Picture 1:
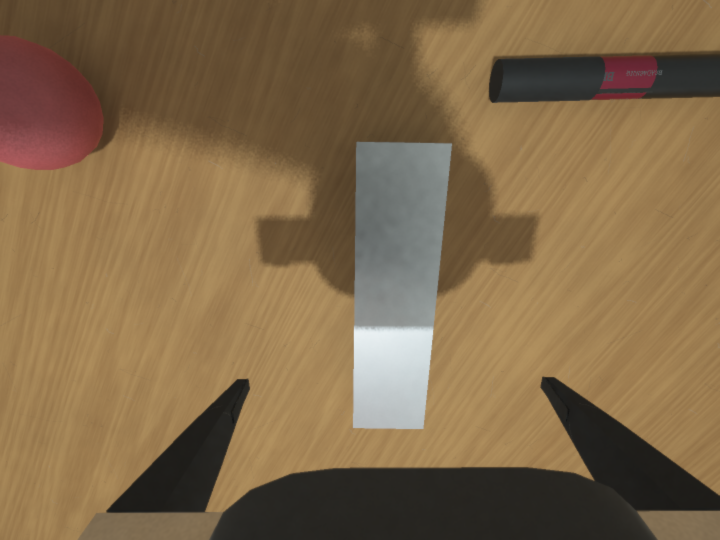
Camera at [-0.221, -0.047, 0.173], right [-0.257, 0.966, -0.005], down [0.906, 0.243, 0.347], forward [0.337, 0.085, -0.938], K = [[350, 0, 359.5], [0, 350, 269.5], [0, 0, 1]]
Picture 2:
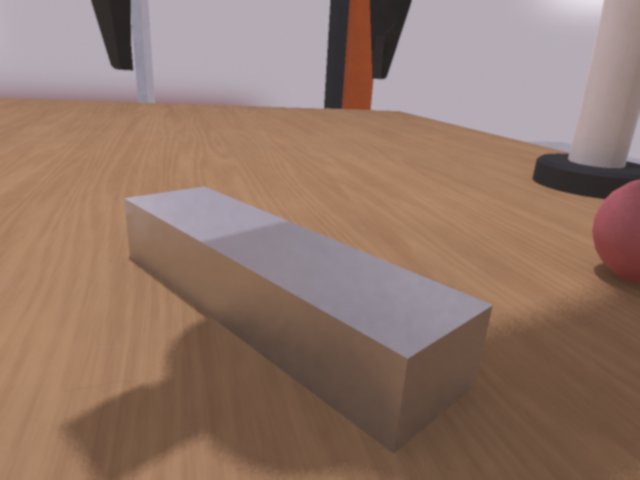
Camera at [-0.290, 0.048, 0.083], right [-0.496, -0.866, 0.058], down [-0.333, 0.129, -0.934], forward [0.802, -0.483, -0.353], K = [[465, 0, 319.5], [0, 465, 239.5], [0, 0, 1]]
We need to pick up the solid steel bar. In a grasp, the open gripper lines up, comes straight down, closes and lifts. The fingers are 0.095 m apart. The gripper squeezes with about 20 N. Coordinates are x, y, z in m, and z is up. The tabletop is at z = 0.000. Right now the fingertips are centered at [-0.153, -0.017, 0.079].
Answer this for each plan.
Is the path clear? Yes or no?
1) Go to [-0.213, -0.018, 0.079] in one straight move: Yes
